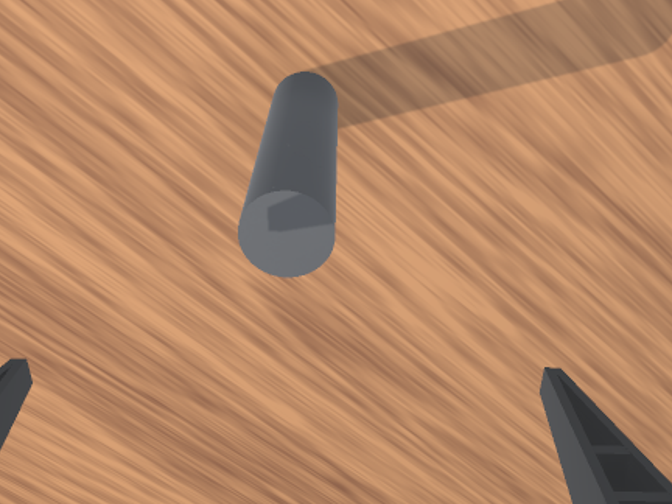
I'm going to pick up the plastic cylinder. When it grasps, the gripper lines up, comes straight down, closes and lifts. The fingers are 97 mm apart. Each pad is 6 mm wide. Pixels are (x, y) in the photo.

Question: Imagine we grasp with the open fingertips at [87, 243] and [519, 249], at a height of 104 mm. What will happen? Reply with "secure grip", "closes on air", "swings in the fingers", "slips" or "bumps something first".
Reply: closes on air
